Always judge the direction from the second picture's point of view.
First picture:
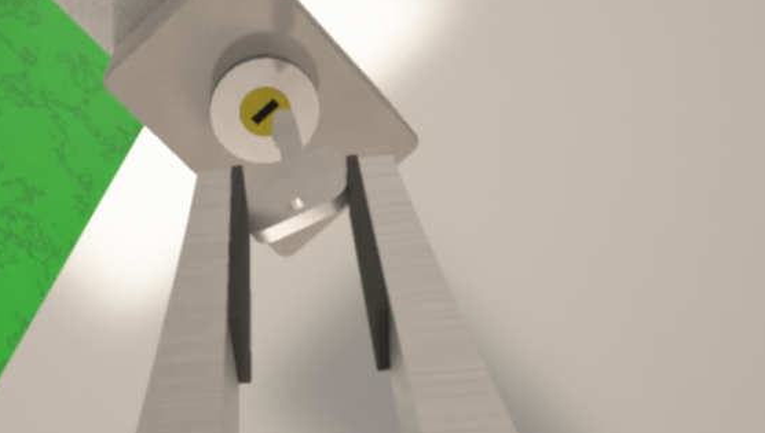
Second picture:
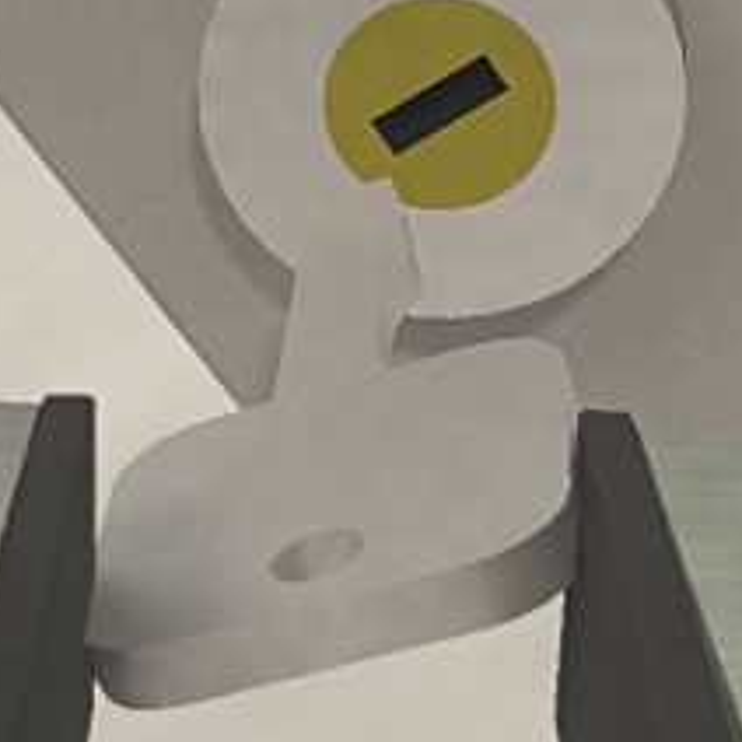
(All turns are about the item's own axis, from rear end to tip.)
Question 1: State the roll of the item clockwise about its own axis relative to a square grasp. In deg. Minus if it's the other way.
-20
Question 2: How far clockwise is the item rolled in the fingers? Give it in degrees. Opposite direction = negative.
-20
